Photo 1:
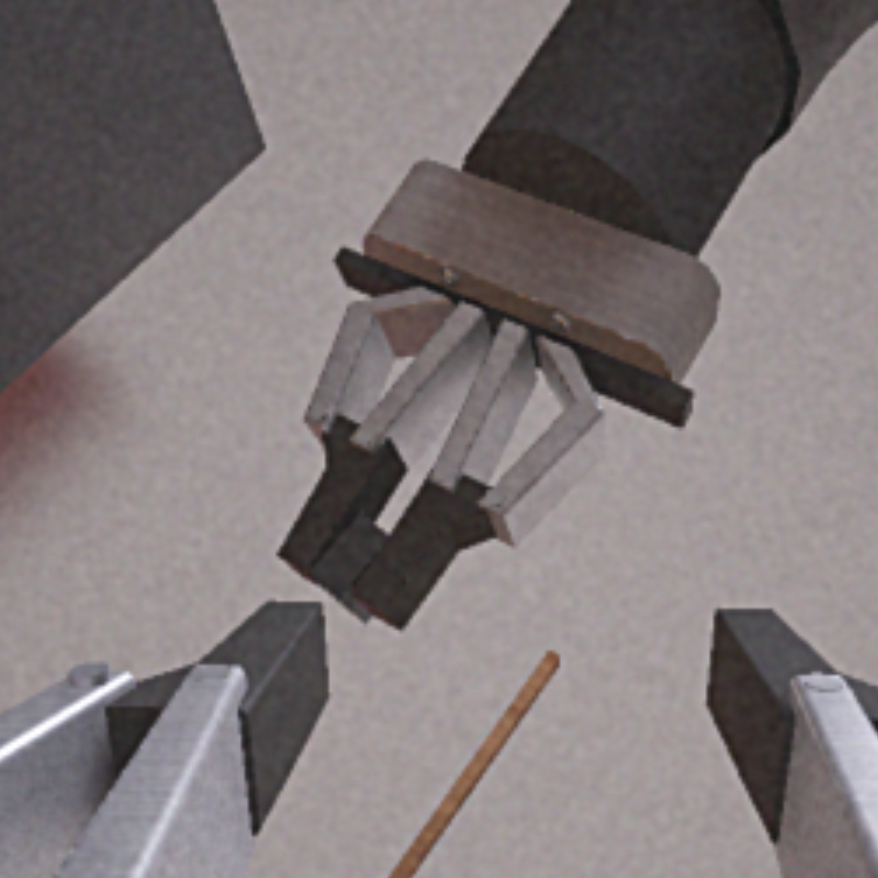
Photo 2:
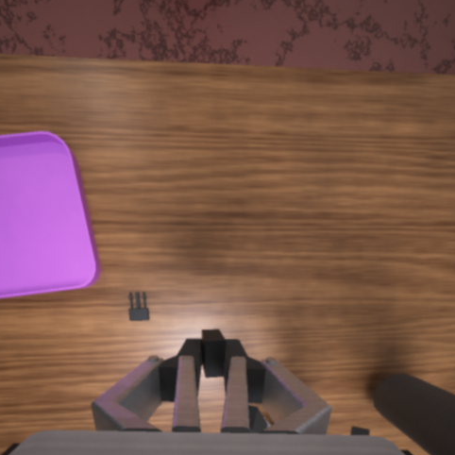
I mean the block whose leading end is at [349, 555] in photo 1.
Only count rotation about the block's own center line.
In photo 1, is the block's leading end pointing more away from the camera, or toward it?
Toward
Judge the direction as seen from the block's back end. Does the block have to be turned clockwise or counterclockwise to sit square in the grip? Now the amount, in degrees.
Clockwise, 8.8°
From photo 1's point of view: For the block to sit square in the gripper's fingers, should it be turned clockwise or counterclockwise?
Counterclockwise
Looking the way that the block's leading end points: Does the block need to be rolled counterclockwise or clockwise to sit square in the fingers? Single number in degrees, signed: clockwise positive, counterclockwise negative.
8.8
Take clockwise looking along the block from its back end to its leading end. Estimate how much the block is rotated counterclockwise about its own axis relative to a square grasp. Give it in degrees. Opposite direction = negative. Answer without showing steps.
8.8
